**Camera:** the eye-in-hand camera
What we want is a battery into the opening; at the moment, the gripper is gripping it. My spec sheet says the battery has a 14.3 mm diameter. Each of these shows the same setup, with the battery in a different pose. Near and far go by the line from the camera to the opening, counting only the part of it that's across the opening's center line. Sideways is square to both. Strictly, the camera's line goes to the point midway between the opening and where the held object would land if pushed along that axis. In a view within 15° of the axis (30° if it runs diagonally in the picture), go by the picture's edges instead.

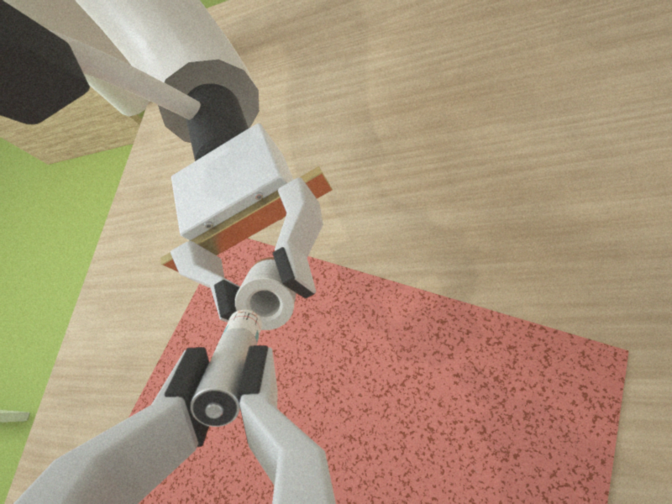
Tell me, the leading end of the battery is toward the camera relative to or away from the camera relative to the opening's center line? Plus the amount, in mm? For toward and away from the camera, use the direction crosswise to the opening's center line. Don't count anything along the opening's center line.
away, 2.8 mm
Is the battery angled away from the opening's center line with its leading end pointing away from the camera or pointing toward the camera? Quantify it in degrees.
away, 2°
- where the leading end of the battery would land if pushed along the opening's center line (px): (252, 306)
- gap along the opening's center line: 15.9 mm

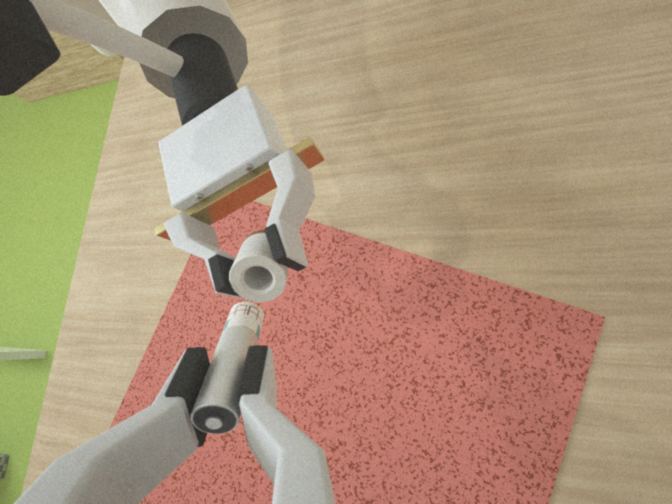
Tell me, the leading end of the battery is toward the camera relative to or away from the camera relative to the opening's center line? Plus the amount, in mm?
0.0 mm
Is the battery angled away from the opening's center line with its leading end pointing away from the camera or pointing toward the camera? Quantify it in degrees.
0°
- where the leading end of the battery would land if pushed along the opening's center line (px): (257, 280)
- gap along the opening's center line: 27.0 mm

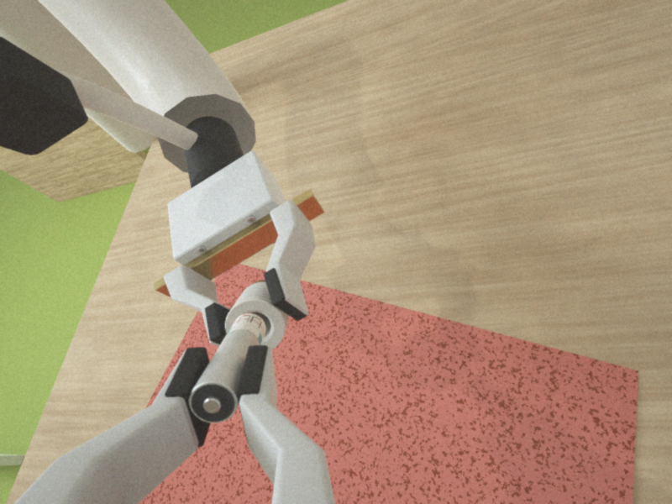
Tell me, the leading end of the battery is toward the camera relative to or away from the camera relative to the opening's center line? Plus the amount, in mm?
toward, 4.5 mm
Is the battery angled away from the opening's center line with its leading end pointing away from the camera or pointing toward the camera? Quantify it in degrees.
0°
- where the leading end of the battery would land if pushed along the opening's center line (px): (254, 318)
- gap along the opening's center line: 10.3 mm

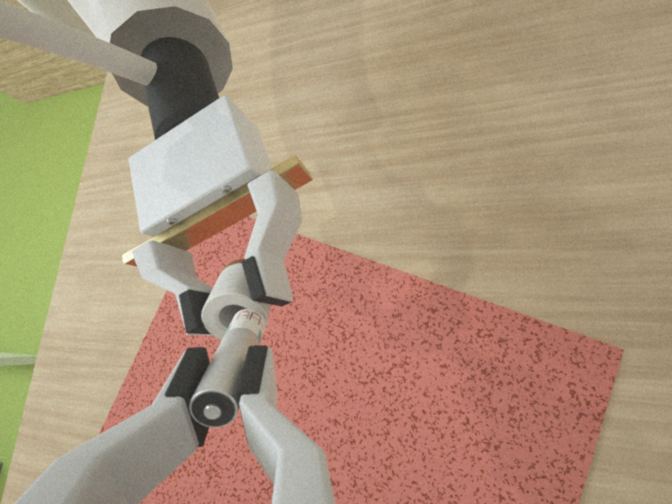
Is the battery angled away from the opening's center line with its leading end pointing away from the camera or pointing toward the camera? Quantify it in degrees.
away, 9°
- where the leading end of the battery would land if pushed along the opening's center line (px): (250, 320)
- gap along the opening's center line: 1.3 mm

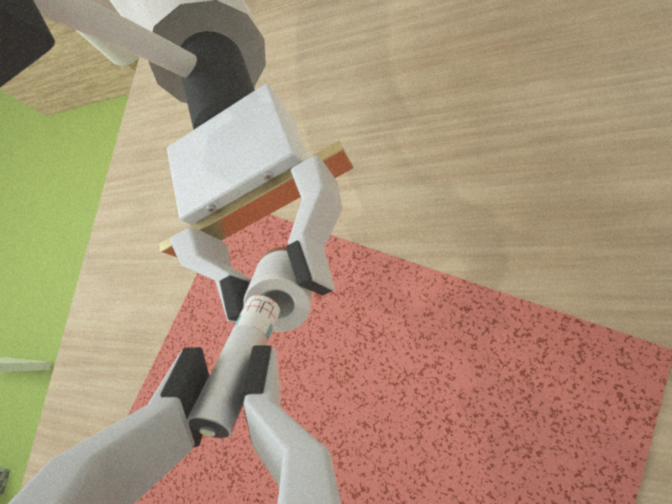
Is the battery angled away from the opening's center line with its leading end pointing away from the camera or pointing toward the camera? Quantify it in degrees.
toward, 16°
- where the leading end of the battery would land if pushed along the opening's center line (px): (264, 303)
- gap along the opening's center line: 2.0 mm

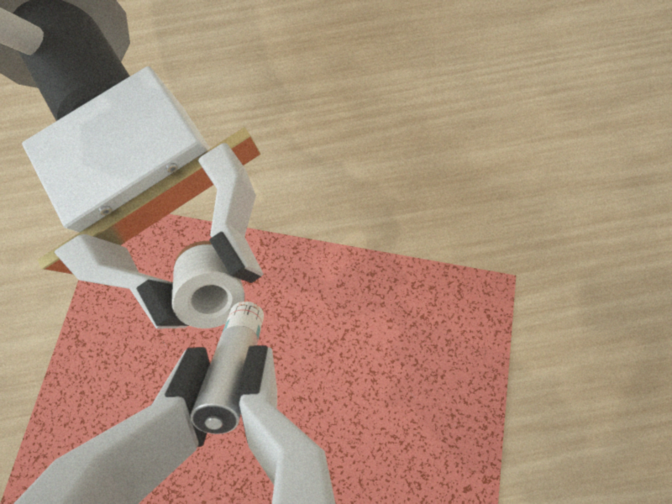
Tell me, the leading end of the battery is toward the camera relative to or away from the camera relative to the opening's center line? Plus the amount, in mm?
away, 7.7 mm
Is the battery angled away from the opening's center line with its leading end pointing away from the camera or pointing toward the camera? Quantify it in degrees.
away, 1°
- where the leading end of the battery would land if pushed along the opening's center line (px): (245, 308)
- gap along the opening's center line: 4.3 mm

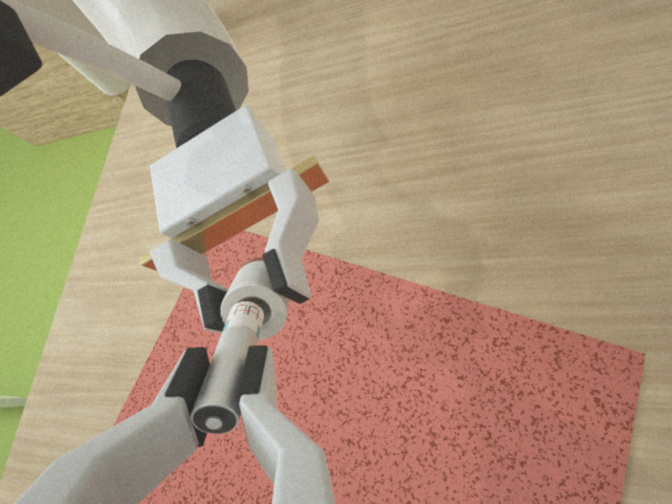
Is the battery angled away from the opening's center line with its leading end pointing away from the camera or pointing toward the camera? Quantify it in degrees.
toward, 6°
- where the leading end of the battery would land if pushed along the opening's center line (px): (247, 313)
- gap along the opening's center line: 0.9 mm

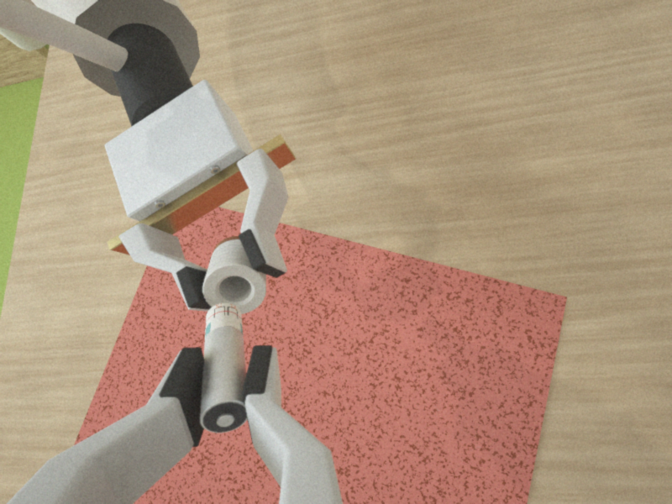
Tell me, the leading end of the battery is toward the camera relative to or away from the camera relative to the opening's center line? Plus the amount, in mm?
away, 3.4 mm
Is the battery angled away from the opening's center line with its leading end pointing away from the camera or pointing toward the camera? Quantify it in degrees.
away, 2°
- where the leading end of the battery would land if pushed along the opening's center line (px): (227, 296)
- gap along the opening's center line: 14.7 mm
